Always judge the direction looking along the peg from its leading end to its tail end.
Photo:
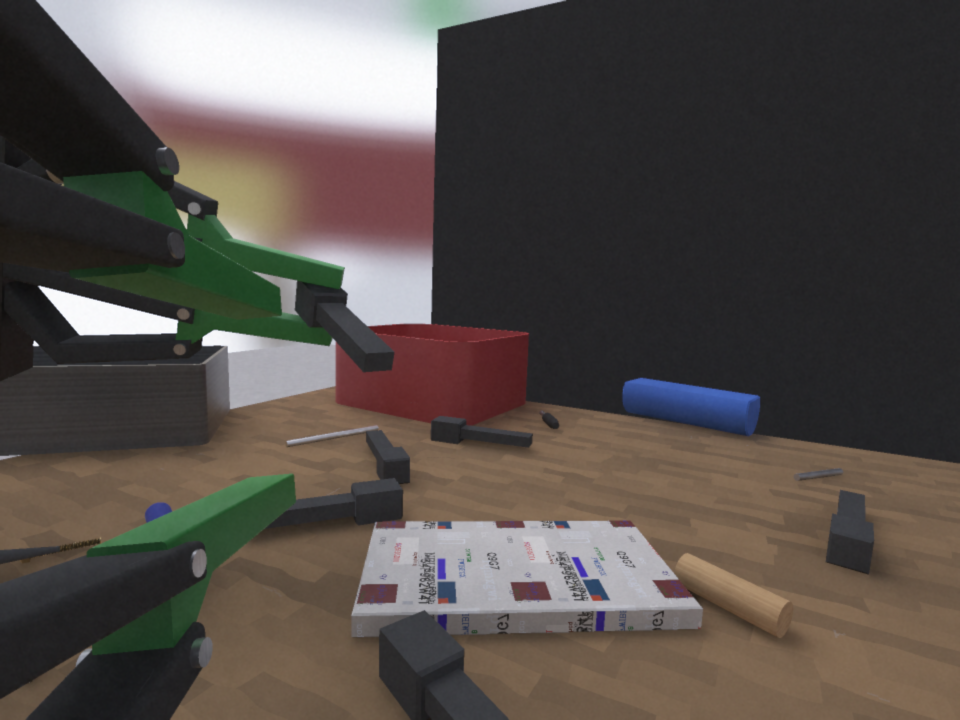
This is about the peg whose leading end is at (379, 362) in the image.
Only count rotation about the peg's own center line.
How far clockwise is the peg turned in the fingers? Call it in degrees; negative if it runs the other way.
-6
